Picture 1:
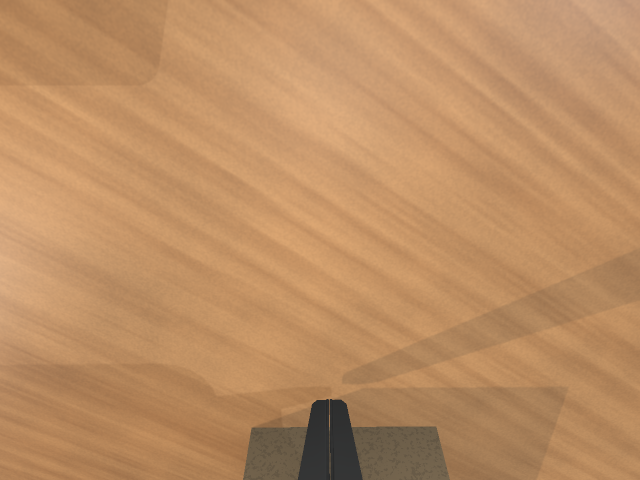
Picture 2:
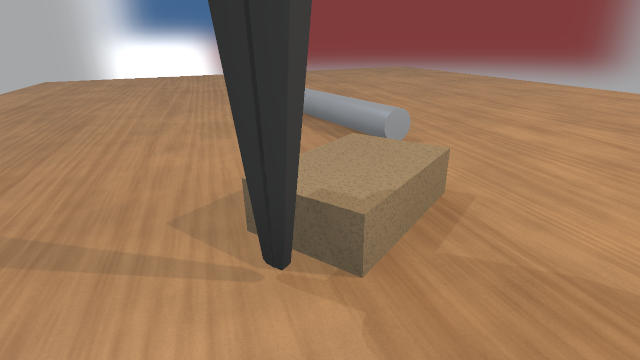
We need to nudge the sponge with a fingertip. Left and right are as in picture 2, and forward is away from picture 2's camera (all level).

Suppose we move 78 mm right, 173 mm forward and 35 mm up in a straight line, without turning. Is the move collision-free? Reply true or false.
false
